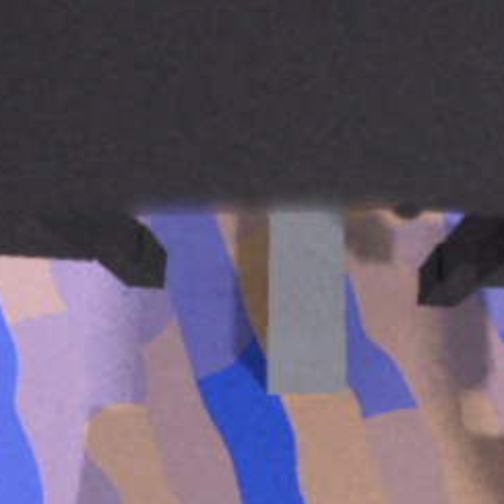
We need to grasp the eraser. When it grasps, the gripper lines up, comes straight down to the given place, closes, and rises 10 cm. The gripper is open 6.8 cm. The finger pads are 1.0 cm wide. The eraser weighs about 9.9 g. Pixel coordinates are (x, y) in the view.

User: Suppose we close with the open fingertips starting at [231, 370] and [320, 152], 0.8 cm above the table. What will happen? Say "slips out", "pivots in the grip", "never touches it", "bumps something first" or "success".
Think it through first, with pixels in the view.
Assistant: Way in: clear.
The fingers overlap it by 0.3 cm from their tips.
They meet a corner or a slope.
That's too steep for friction to hold.
Answer: slips out
